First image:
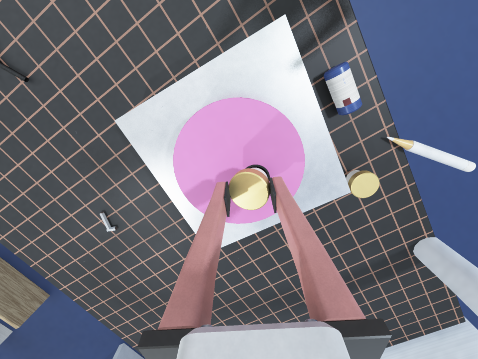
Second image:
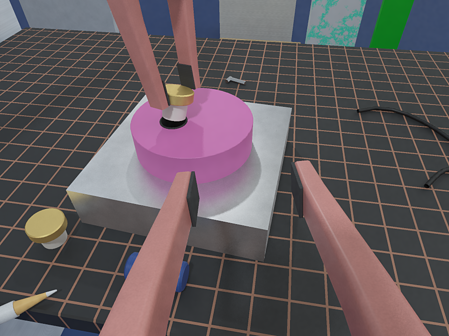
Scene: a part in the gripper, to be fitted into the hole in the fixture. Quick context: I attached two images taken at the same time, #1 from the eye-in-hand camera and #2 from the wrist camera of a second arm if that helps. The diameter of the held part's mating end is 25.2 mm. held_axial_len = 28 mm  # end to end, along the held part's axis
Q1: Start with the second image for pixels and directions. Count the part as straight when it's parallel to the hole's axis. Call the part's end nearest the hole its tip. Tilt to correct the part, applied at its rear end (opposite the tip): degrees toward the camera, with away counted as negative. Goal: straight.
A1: 11°

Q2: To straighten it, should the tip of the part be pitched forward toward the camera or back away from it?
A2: The tip should be pitched back away from the camera.

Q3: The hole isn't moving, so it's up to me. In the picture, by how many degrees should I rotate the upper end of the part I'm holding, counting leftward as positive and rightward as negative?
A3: 12°

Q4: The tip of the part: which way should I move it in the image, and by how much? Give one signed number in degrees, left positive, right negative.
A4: -12°
